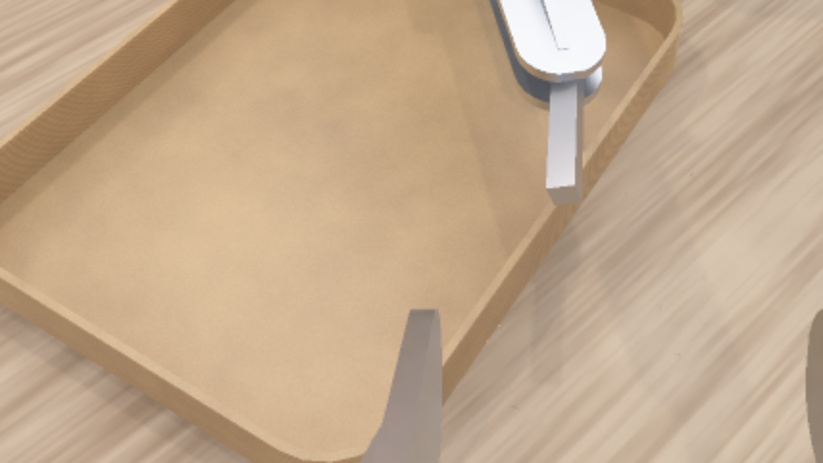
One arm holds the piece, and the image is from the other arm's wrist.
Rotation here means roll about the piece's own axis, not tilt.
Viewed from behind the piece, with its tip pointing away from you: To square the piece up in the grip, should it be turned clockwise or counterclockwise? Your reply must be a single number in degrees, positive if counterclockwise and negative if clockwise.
19
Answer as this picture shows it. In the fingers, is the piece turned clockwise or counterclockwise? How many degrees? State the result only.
19° counterclockwise
